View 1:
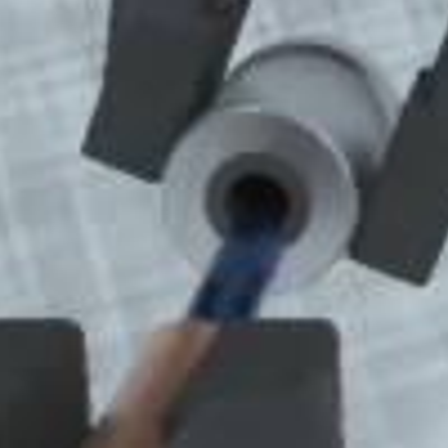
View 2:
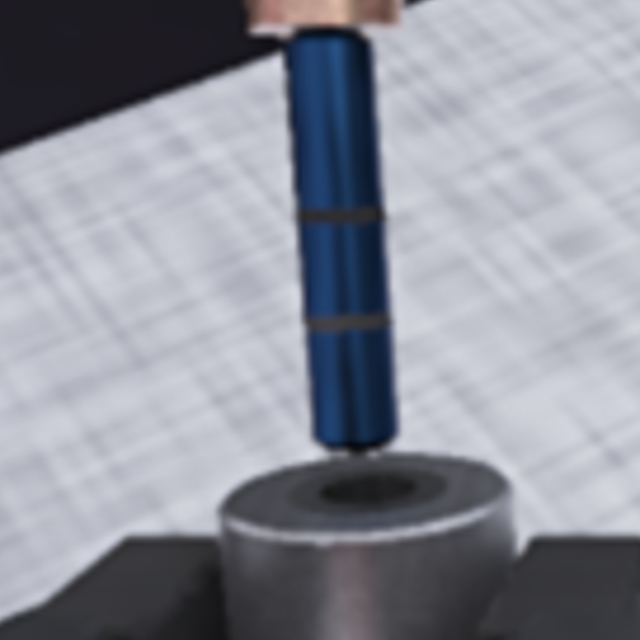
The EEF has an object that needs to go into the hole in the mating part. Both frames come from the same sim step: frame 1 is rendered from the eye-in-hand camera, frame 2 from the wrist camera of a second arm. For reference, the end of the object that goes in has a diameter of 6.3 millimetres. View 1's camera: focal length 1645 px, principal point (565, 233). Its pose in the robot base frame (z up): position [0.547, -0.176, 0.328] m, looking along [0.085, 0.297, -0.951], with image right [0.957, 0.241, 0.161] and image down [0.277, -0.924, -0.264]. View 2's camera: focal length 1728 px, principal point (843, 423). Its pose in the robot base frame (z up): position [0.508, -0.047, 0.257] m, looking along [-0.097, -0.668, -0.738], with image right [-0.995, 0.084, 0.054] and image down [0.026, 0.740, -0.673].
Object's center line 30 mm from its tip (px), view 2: (327, 29)

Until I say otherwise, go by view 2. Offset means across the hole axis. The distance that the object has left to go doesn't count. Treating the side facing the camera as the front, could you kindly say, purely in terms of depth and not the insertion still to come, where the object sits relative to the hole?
Behind it
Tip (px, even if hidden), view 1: (257, 239)
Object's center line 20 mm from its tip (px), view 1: (217, 322)
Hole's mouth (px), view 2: (368, 490)
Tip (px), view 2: (357, 449)

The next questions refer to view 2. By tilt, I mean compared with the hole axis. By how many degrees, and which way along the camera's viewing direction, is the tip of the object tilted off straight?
7° toward the camera

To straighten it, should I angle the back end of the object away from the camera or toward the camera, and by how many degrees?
Toward the camera, 7 degrees

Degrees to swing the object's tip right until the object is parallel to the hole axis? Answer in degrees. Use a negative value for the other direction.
0
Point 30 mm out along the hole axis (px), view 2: (336, 64)
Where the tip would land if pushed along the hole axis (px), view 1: (260, 233)
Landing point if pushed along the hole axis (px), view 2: (359, 478)
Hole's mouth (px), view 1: (257, 203)
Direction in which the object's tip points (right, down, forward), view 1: [0.01, -0.38, 0.92]
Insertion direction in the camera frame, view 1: [-0.01, -0.28, 0.96]

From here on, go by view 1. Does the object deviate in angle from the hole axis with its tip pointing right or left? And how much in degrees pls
Right, 1 degree
